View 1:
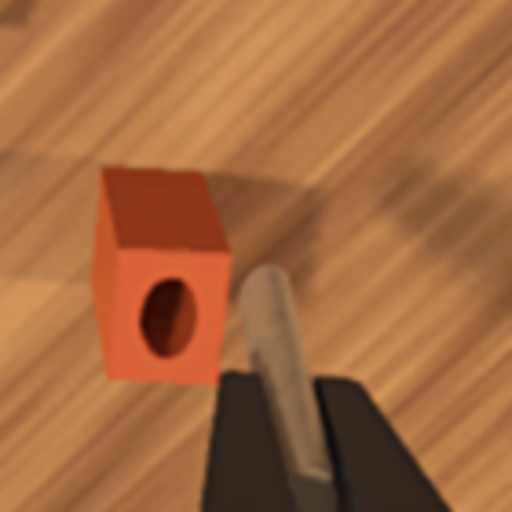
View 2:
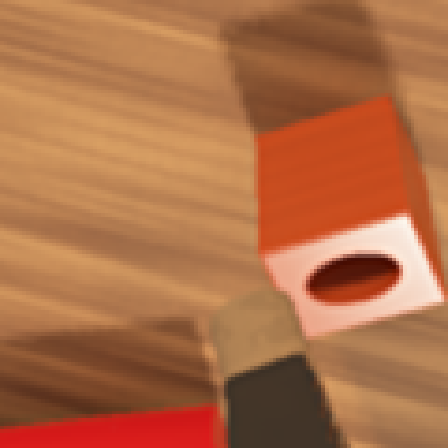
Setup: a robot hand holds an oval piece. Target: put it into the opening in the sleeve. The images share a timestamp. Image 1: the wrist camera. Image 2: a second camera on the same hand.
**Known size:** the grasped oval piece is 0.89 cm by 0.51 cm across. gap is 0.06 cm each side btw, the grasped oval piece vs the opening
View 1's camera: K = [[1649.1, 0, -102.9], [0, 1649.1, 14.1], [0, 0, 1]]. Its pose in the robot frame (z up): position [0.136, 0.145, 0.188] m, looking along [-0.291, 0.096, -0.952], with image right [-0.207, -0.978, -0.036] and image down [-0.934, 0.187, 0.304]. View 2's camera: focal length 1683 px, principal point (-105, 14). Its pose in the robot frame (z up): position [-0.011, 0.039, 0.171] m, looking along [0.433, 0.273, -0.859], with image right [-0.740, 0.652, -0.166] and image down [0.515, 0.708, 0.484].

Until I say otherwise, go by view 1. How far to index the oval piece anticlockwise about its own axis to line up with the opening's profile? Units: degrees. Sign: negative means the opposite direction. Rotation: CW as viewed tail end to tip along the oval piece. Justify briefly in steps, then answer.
Across its tip, its midline runs from (239, 296) to (289, 299)
Matched to the opening, that would run from (239, 296) to (289, 299)
So it's rolled about 0°
Answer: 0
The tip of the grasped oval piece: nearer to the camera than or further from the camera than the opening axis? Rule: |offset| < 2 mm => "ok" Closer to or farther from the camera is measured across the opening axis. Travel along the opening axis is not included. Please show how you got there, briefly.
View 1: tip at (264, 298), opening at (168, 319)
View 2: tip at (249, 312), opening at (353, 279)
Let g be the gap along the axis, d the offset away from view 1's camera, and s the offset to the right in view 1
s ≈ 10.3 mm
In view 1 it looks 0.0 mm out along the axis: 0.48 g + 0.87 d - 0.05 s = 0.0
In view 2 it looks 2.6 mm out along the axis: 0.61 g - 0.46 d - 0.64 s = 2.6
Solving: g = 11.0 mm, d = -5.5 mm
Answer: nearer
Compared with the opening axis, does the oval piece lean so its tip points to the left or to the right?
right
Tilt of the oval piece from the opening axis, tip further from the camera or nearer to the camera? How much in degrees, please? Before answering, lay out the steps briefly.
Tip at (264, 298)
20 mm back along its center line: (291, 432)
If it were straight, that would be at (303, 400)
The difference has a component of 29.8 px further from the camera
At about 9.58 px/mm, that's 29.8 / 9.58 = 3.1 mm
Its tail end leans asin(3.1 / 20) = 9° that way, so its tip points nearer to the camera
Answer: nearer, 9°
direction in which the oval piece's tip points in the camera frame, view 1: [0.07, -0.47, 0.88]
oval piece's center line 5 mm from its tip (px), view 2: (259, 343)
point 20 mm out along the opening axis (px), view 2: (367, 408)
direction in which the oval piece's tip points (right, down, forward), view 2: [-0.01, -0.44, 0.90]
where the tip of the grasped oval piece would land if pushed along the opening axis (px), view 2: (248, 246)
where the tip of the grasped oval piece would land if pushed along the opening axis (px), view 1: (246, 251)
